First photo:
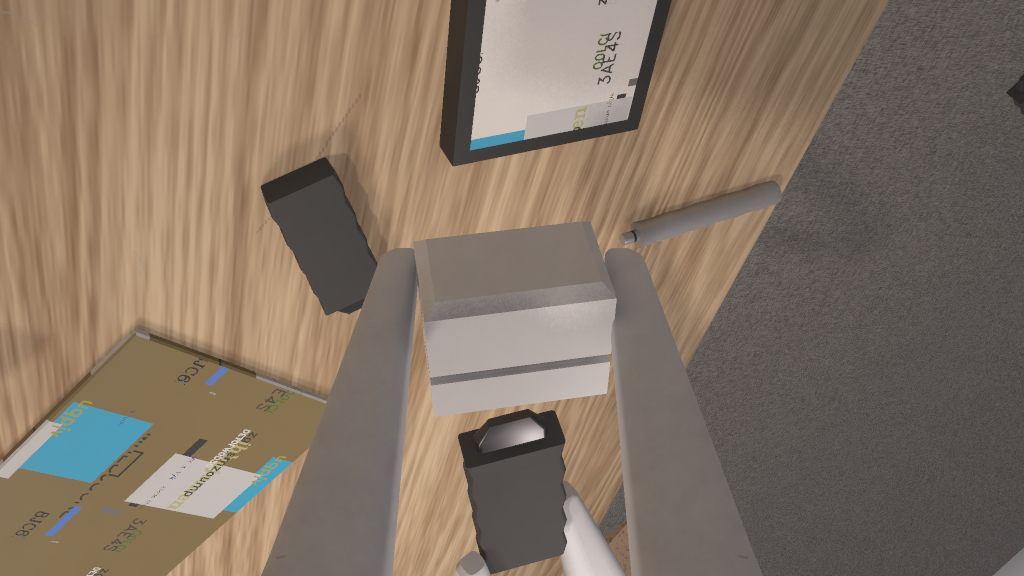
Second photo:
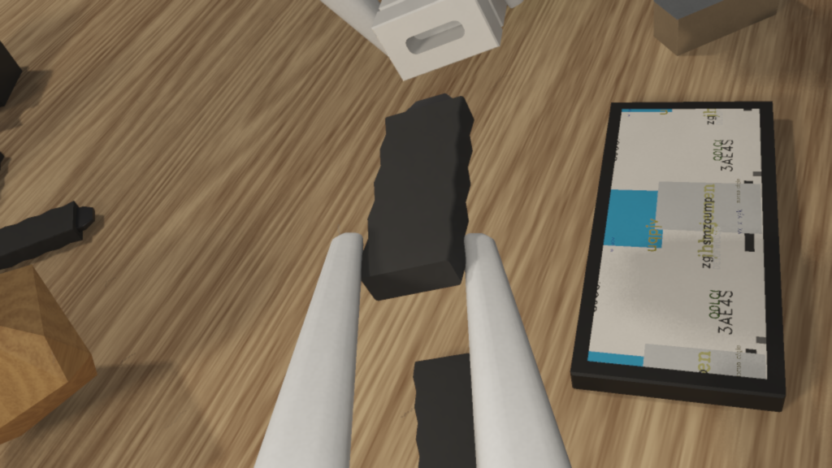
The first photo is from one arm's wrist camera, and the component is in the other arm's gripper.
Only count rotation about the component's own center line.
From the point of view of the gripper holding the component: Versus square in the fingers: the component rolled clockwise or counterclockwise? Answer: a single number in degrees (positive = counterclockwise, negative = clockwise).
23.2
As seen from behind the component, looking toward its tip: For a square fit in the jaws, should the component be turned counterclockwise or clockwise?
Clockwise
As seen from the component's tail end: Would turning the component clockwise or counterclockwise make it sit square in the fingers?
Clockwise
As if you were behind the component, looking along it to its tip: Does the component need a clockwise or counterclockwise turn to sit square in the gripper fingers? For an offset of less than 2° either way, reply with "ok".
Clockwise
